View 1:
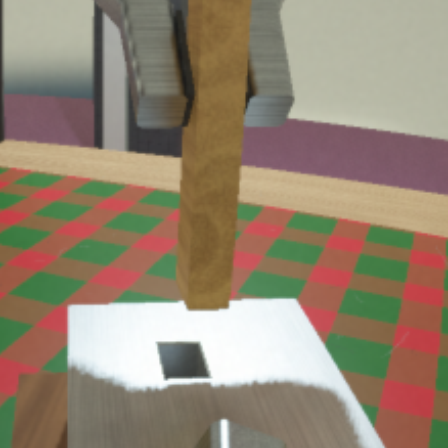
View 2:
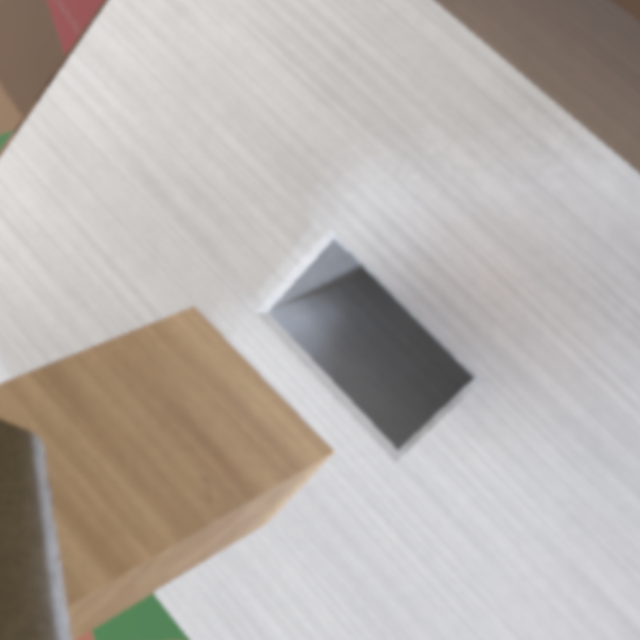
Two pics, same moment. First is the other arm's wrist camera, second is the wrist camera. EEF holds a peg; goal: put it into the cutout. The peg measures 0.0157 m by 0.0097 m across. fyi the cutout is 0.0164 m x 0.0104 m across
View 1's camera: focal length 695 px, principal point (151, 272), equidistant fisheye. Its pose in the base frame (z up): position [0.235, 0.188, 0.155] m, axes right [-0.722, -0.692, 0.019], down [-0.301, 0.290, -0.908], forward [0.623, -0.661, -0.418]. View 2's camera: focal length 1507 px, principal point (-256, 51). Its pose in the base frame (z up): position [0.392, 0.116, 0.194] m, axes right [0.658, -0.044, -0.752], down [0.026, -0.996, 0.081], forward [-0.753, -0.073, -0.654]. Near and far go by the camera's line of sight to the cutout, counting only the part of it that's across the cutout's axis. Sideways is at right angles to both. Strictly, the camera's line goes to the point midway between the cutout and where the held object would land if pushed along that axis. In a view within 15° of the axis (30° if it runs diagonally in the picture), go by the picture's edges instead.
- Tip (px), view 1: (201, 296)
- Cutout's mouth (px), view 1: (182, 359)
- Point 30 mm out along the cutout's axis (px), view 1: (188, 245)
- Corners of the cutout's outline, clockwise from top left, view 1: (158, 343), (198, 341), (209, 376), (165, 378)
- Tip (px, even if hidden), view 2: (234, 411)
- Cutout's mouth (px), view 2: (362, 344)
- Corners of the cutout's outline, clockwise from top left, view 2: (330, 238), (471, 379), (394, 452), (263, 313)
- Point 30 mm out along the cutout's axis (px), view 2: (173, 425)
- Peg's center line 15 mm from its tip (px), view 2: (131, 462)
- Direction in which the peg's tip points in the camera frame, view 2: [0.75, -0.11, 0.66]
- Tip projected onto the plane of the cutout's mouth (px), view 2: (335, 367)
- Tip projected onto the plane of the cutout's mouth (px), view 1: (197, 359)
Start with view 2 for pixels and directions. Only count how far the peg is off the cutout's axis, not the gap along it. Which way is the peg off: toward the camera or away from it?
Away from the camera, 4 mm.
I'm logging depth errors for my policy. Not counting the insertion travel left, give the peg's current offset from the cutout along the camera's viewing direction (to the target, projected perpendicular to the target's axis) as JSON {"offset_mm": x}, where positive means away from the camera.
{"offset_mm": 4}
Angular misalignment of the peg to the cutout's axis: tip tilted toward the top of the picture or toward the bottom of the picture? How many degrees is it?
1° up
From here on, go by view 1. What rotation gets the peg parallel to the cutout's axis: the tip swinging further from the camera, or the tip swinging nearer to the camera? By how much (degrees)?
1° further
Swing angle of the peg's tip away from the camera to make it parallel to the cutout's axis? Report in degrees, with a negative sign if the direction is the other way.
1
